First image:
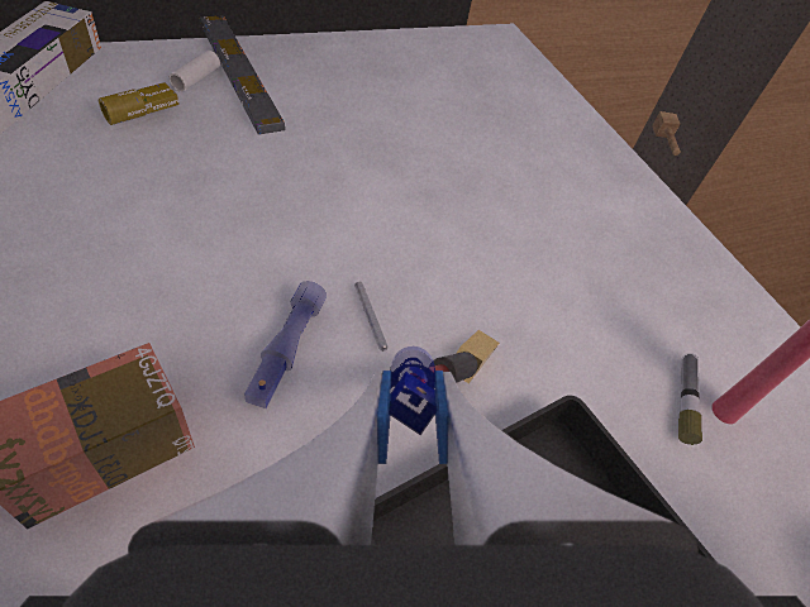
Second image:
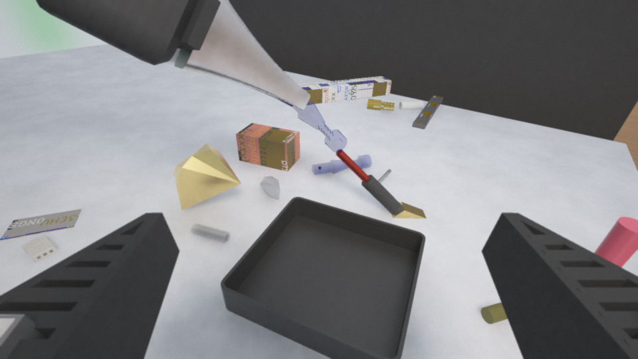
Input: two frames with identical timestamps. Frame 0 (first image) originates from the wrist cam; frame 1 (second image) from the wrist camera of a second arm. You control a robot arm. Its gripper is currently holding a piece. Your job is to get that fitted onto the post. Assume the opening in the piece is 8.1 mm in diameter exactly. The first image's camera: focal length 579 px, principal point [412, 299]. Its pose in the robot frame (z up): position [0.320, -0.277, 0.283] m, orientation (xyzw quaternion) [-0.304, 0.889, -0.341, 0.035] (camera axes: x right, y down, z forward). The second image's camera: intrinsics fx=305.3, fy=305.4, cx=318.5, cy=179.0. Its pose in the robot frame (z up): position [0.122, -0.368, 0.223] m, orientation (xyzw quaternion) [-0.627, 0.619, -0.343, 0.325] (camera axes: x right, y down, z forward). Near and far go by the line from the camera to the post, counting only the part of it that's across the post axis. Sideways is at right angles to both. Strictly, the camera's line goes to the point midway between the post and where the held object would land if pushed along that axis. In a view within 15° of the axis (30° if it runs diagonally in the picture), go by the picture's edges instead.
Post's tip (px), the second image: [337, 151]
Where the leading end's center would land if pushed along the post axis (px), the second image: [341, 146]
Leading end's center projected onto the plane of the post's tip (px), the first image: [414, 367]
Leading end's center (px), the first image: [412, 367]

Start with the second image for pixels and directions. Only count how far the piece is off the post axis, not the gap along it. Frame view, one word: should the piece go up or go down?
down
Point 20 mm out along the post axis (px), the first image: [399, 386]
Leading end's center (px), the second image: [339, 144]

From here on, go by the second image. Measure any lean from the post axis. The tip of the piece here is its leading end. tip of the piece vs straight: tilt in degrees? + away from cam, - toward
+17°
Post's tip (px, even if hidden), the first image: [415, 381]
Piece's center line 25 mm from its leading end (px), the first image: [412, 378]
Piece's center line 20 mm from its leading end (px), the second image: [326, 131]
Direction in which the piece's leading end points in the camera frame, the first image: [0.00, -0.03, 1.00]
